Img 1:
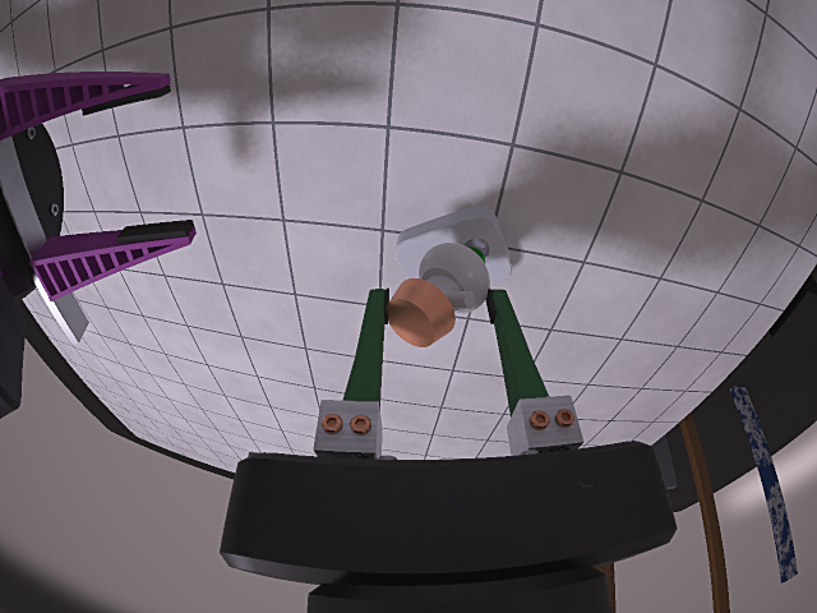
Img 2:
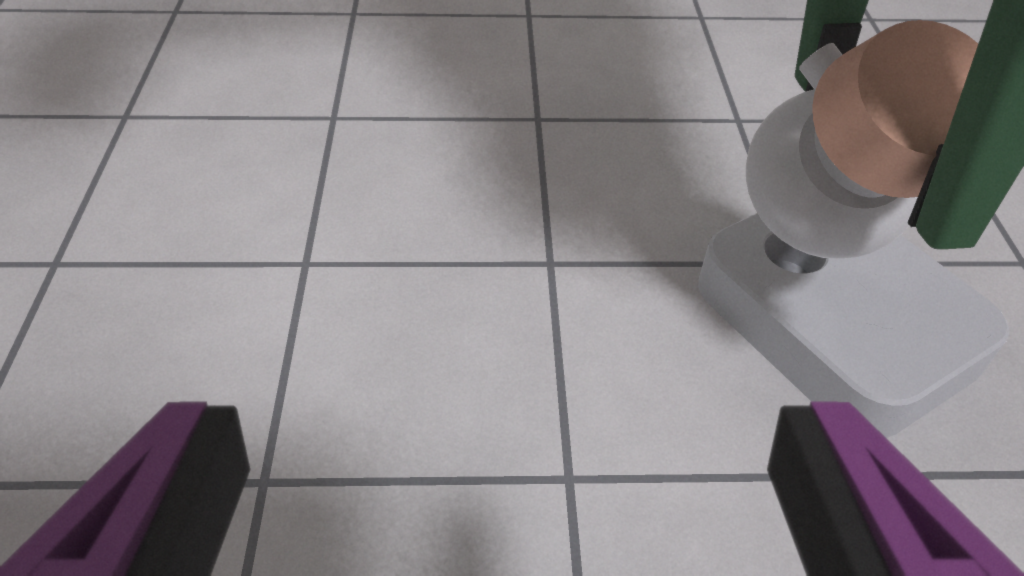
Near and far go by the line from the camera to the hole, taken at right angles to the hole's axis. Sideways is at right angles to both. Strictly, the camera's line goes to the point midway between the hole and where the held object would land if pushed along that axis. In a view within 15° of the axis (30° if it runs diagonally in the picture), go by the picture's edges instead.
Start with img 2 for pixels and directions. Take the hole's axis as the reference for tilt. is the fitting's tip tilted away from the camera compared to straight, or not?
yes

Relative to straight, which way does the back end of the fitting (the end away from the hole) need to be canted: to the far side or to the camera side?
Far side

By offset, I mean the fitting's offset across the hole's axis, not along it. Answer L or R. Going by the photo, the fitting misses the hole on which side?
L

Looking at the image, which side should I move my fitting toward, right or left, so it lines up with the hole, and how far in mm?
Right, 3.2 mm

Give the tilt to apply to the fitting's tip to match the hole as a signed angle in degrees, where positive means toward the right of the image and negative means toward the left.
+14°

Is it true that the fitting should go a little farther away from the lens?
Yes

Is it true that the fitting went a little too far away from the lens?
No
